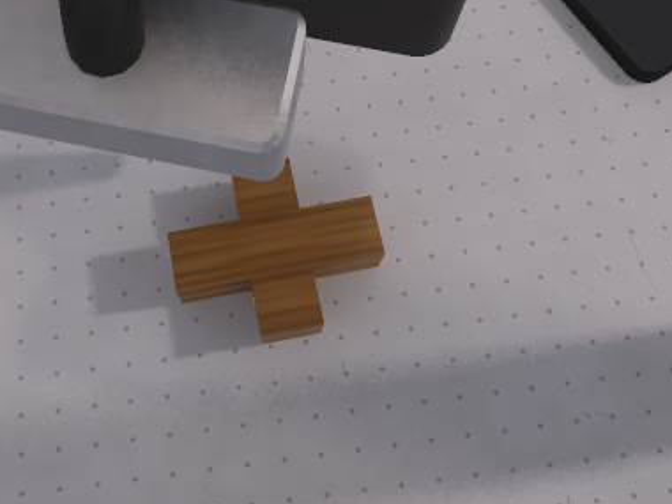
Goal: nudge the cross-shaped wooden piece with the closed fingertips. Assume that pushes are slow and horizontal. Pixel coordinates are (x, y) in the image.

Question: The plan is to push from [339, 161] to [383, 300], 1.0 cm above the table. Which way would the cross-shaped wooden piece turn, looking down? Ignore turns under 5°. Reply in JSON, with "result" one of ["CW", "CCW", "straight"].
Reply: {"result": "CW"}

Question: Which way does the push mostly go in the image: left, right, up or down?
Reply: down
